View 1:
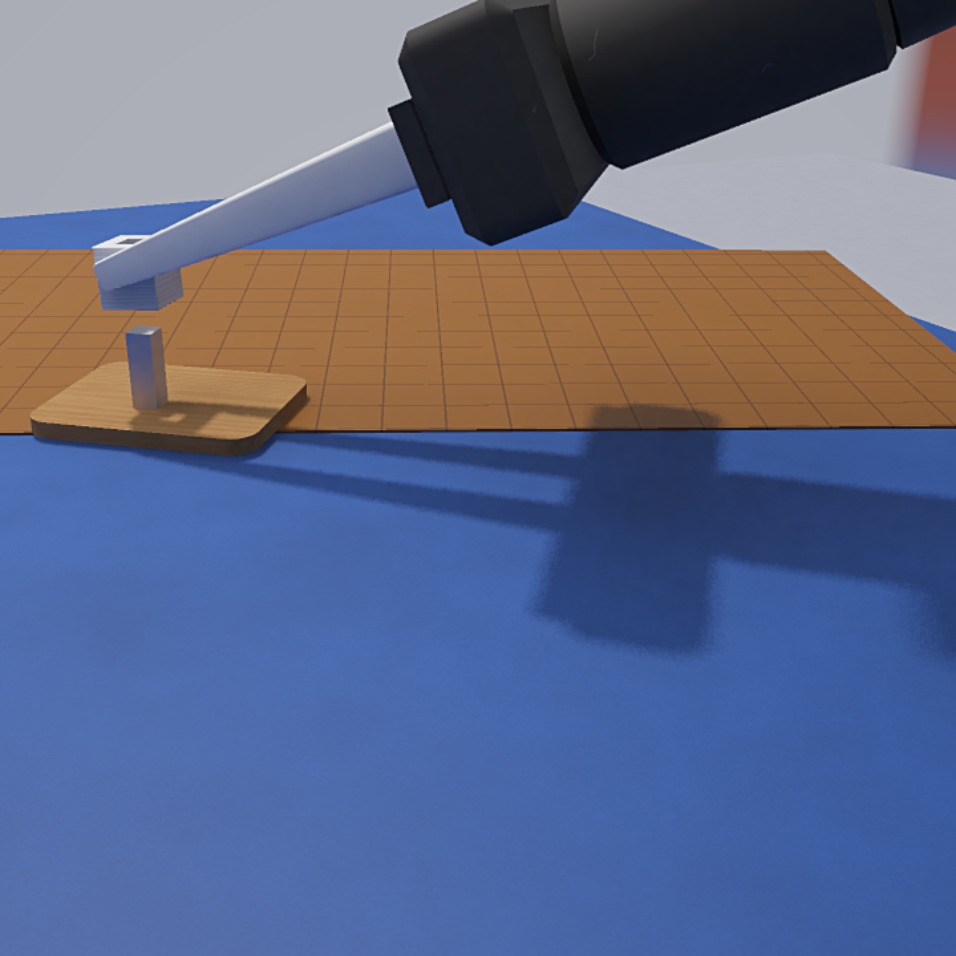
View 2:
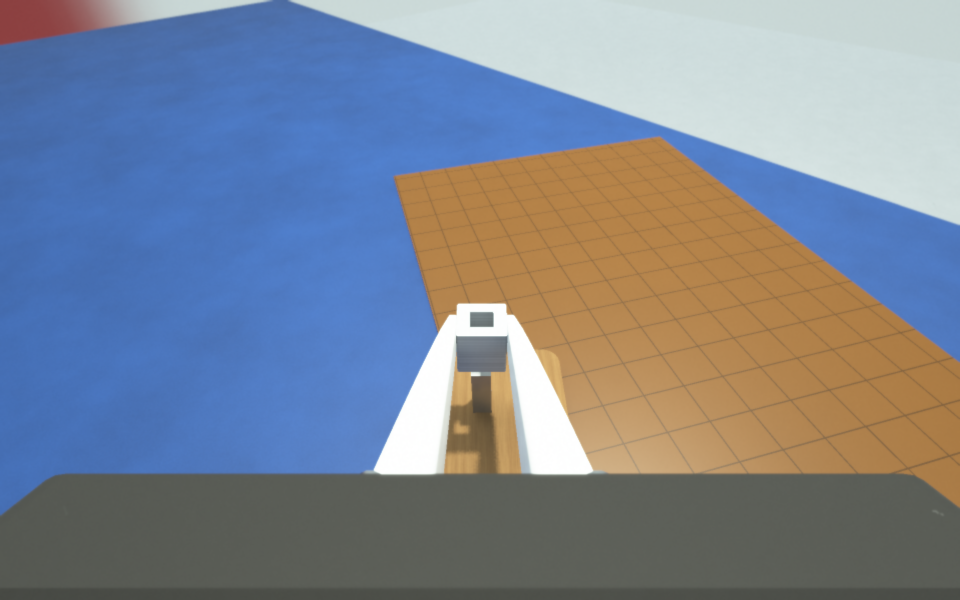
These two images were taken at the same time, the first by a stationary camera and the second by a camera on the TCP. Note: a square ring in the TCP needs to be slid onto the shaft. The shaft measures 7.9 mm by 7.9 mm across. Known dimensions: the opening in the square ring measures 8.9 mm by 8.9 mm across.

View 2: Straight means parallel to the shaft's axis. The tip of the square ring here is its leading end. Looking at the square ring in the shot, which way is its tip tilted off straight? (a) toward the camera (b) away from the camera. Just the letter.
a

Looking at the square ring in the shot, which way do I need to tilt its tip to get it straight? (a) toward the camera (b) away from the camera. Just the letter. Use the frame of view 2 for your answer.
b

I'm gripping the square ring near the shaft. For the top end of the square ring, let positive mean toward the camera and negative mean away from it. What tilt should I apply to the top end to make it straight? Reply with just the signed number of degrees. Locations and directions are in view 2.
3

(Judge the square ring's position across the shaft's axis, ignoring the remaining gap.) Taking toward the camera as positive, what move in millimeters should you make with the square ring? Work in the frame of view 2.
-0.7 mm

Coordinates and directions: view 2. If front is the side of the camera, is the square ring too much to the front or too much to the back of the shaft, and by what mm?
Too much to the front, 0.7 mm.
